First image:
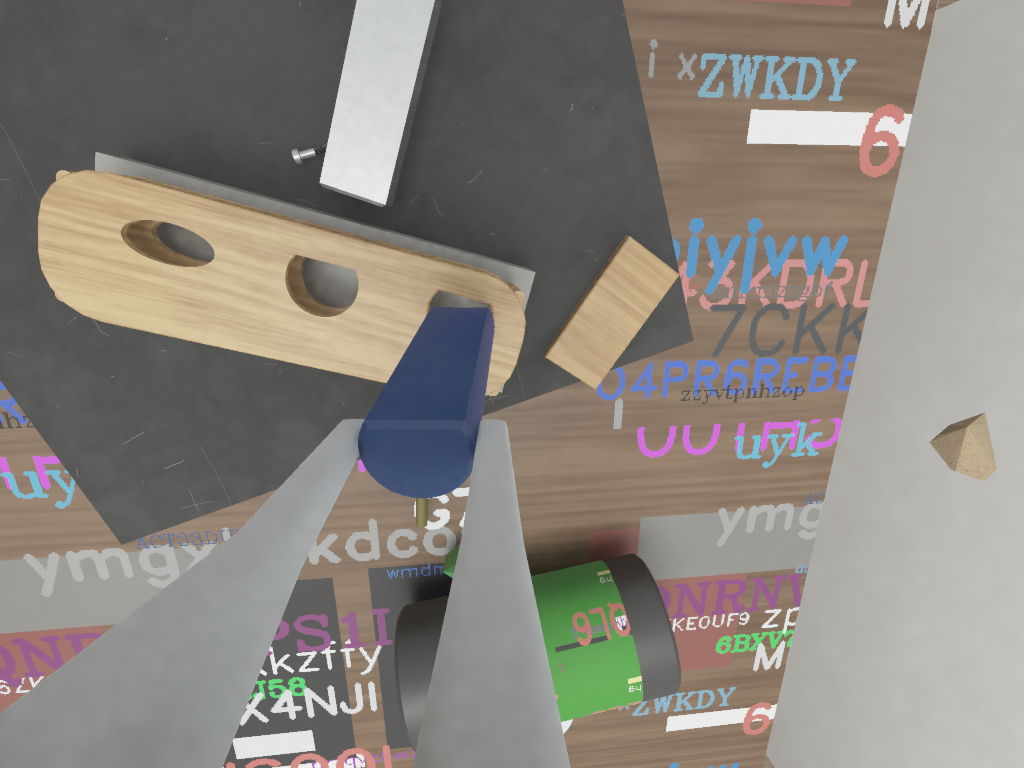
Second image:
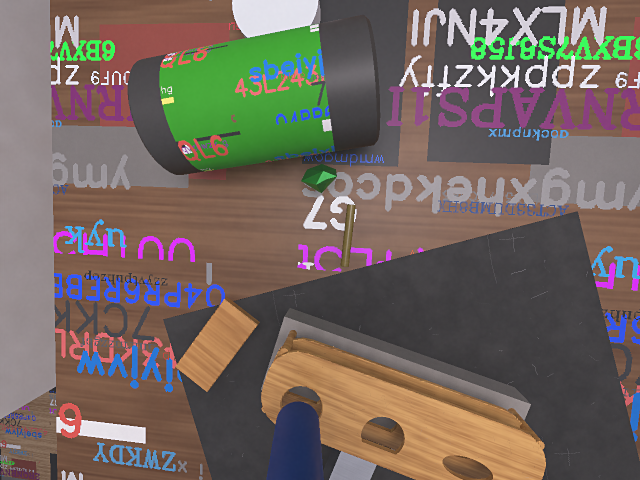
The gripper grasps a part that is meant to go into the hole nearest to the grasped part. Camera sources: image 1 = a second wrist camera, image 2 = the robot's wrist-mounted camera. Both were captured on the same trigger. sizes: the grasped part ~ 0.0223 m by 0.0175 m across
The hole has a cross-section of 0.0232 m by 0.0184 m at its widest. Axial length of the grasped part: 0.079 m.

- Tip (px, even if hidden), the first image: [461, 325]
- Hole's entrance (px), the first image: [460, 316]
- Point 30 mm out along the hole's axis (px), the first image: [462, 334]
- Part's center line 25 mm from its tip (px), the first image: [451, 351]
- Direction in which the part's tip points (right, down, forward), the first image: [0.02, -0.42, 0.91]
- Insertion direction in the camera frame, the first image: [-0.12, -0.32, 0.94]
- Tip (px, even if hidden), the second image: [297, 422]
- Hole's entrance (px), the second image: [301, 406]
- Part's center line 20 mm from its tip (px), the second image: [296, 447]
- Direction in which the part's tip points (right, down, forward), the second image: [-0.04, 0.03, 1.00]
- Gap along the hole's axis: 13.6 mm
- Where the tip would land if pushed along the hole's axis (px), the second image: [301, 405]
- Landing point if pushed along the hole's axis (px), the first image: [460, 317]

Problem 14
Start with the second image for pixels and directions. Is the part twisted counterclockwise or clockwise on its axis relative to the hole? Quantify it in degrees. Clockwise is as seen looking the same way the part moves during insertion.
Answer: Counterclockwise, 16°

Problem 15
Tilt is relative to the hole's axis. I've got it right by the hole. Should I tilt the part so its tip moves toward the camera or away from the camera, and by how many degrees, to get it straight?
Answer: Tip toward the camera, 7°

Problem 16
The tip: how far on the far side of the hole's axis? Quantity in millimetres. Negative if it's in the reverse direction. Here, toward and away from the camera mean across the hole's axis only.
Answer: -0.4
